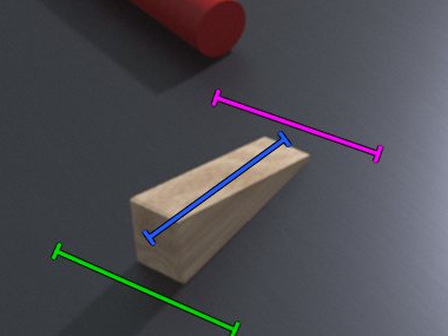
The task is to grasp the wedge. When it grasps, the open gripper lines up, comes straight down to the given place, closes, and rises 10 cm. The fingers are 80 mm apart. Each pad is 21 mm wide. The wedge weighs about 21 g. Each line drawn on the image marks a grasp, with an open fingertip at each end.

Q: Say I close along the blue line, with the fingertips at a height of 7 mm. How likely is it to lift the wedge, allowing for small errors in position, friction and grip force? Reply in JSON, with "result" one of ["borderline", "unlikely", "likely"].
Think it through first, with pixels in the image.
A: Open fingertips: [149, 237] and [284, 139]
Way in: a finger hits the wedge at [149, 208].
Answer: {"result": "unlikely"}
